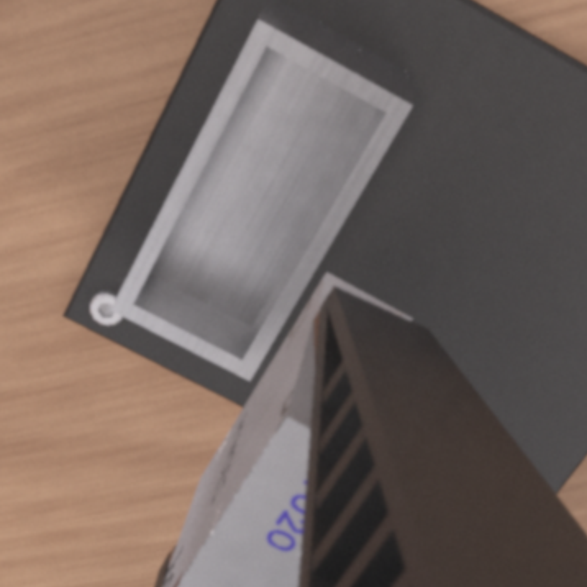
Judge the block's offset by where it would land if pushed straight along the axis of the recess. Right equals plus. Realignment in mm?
-11 mm
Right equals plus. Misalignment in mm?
11 mm
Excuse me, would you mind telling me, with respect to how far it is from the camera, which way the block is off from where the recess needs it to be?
Too far from the camera
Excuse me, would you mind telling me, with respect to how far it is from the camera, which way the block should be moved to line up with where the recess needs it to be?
Nearer the camera
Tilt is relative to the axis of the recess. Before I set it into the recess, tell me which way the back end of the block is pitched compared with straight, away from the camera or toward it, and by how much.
Away from the camera by 4°
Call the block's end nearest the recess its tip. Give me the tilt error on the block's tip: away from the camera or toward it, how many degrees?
Toward the camera, 4°
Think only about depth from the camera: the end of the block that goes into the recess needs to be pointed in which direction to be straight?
Away from the camera
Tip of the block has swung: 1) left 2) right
2
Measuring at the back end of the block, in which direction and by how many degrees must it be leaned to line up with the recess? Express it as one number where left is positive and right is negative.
-2°
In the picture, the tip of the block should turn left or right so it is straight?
left
